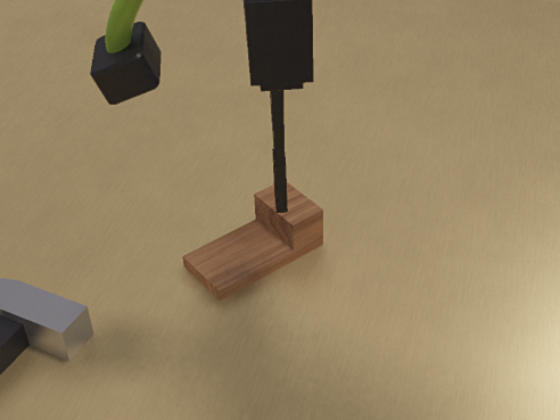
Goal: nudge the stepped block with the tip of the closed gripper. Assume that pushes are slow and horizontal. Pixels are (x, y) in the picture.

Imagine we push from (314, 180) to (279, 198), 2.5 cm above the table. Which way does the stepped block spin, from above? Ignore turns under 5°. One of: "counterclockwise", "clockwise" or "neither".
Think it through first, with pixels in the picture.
In the picture, it goes mostly left.
The center of mass is at (268, 235). Projected to the push's height, it's at (268, 223).
The push's line passes above the center of mass.
Pushing left, above the center of mass, turns it counterclockwise.
Answer: counterclockwise
